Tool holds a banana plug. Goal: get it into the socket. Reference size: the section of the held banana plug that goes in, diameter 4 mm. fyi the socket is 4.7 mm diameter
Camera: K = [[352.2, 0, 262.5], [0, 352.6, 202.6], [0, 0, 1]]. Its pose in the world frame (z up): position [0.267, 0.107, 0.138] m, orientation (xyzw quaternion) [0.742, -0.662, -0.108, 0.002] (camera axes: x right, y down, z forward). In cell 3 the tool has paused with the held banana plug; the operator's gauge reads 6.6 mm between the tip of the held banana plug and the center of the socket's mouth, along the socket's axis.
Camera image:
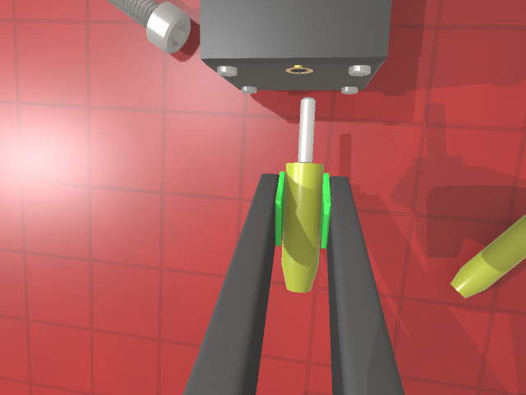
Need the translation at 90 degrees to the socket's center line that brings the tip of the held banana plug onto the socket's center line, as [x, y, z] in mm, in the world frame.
[-0.2, 2.5, 3.6]

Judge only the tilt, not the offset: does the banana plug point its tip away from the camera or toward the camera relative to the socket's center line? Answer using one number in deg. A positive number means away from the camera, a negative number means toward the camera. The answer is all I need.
7

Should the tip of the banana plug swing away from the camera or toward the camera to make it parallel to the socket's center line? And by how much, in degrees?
7° toward

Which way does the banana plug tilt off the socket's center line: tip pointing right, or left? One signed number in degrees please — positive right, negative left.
0

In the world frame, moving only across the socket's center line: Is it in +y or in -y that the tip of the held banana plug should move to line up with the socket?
+y

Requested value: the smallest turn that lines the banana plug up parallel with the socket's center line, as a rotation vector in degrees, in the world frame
[0, -7, 0]

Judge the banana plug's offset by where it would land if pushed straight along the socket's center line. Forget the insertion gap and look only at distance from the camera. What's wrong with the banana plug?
Too far from the camera.

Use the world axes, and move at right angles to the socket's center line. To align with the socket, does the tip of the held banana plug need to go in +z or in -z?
+z

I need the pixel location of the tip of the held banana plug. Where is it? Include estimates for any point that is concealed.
(308, 98)

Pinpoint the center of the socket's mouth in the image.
(299, 70)

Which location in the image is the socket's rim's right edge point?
(308, 70)

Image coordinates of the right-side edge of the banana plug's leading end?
(313, 98)

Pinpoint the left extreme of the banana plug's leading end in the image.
(303, 98)

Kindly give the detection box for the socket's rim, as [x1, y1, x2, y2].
[290, 68, 308, 72]

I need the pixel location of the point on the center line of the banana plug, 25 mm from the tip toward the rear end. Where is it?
(303, 189)

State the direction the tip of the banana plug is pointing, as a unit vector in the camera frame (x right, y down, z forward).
[0.05, -1.00, -0.04]

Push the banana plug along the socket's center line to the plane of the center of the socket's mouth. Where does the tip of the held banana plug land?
(309, 73)

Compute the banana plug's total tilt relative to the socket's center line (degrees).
7
